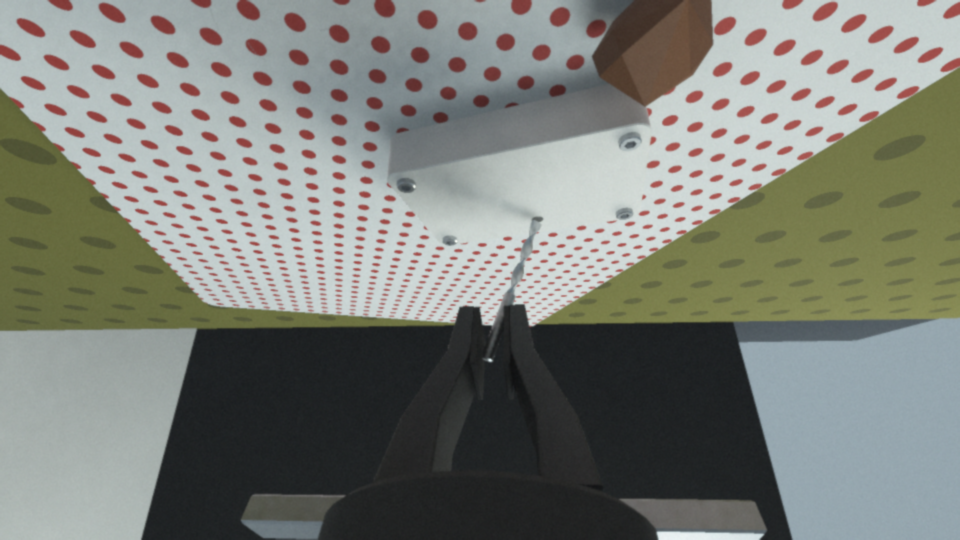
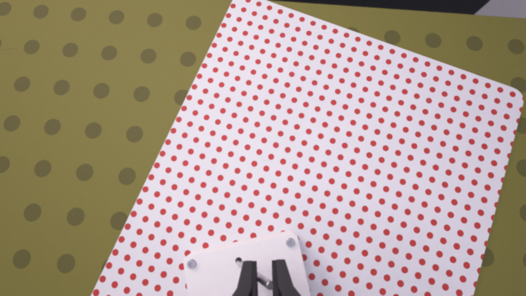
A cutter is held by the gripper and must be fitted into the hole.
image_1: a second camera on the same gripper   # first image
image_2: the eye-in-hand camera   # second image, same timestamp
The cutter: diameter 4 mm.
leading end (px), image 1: (536, 222)
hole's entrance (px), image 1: (537, 219)
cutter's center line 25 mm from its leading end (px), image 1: (514, 284)
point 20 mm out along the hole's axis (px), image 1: (541, 270)
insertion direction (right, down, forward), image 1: [-0.02, -0.92, 0.39]
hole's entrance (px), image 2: (238, 260)
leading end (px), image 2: (239, 262)
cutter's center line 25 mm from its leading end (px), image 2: (251, 272)
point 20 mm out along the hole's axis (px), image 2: (235, 268)
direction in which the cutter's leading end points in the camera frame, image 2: [-0.36, 0.18, 0.92]
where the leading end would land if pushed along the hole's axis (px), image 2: (239, 262)
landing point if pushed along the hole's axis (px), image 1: (536, 218)
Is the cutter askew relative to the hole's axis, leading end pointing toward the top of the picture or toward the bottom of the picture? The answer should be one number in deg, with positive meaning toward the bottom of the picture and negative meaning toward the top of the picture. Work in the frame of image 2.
1
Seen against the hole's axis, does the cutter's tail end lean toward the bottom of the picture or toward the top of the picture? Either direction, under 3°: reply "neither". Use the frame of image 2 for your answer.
neither
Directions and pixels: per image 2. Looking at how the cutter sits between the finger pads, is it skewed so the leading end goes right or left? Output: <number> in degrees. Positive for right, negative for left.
-21
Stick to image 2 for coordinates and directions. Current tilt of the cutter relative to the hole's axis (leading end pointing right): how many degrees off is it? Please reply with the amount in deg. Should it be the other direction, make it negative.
-22
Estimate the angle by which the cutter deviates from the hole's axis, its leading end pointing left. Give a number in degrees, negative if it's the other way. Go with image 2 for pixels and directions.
22
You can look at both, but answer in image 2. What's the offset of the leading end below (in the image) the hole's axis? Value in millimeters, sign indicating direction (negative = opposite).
1
